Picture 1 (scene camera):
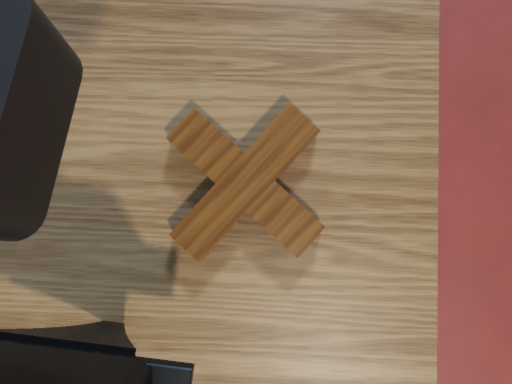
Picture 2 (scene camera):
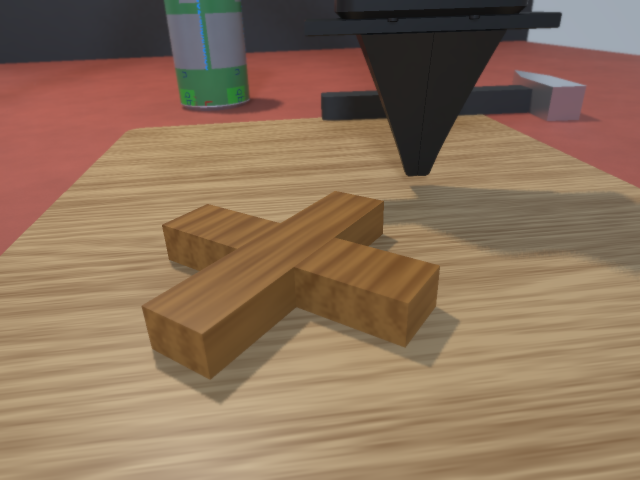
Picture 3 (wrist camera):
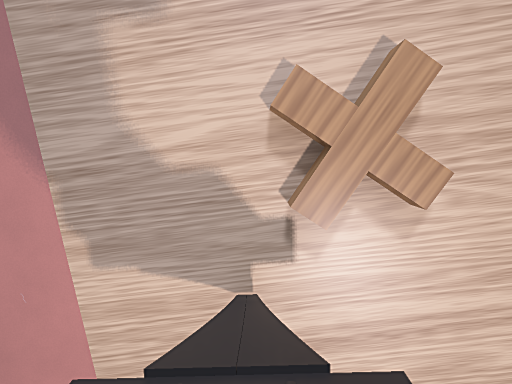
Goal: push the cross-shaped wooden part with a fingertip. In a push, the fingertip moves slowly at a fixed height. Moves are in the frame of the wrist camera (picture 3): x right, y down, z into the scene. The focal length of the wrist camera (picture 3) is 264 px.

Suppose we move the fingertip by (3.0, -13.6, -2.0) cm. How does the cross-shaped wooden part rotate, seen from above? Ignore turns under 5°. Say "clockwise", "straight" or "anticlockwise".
clockwise
